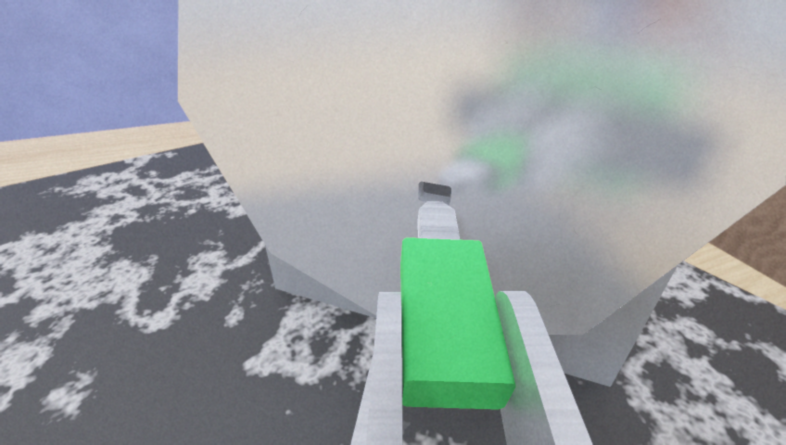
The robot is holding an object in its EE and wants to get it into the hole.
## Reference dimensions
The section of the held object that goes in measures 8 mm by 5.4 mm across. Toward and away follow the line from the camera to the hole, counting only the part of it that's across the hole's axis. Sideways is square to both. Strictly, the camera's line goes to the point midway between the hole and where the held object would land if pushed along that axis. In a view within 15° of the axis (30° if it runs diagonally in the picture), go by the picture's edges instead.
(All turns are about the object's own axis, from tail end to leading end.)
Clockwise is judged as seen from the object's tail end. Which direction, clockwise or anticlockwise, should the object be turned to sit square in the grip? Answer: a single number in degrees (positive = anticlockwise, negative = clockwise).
4
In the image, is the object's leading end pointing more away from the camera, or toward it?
away
